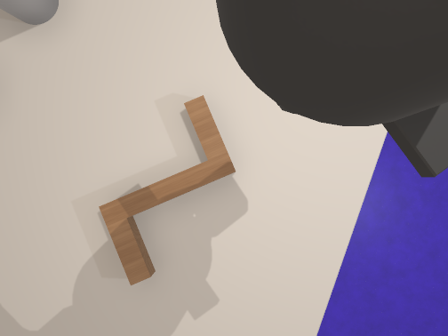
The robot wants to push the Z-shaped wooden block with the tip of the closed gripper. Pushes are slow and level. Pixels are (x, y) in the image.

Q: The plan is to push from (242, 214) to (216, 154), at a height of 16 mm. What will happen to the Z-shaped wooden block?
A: It slides, and turns counterclockwise by about 15° (seen from above).
